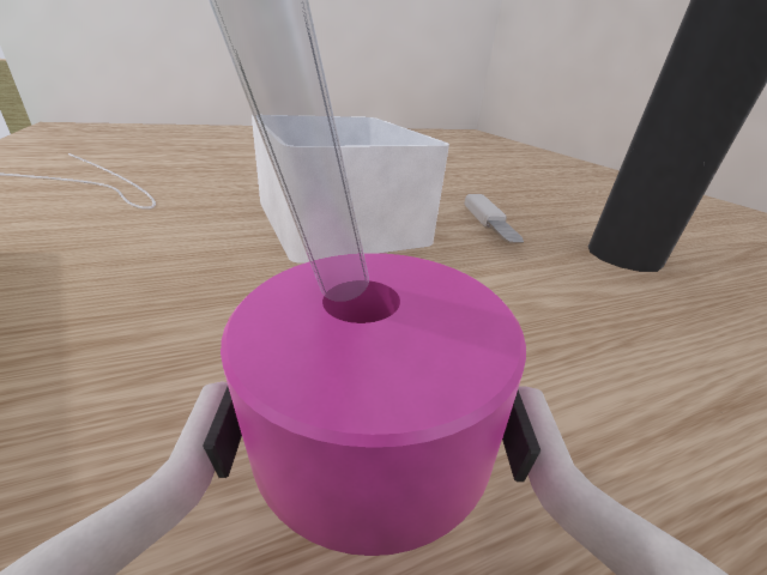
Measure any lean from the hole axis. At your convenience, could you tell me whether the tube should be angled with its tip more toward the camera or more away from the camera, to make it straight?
Toward
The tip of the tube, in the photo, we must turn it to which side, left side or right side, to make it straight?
left
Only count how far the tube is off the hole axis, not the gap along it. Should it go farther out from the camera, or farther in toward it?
Farther in toward the camera, 3 mm.
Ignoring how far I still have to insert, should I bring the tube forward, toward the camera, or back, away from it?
I should bring it forward.
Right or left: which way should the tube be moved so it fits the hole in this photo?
right
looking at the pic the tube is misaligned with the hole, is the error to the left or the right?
to the left
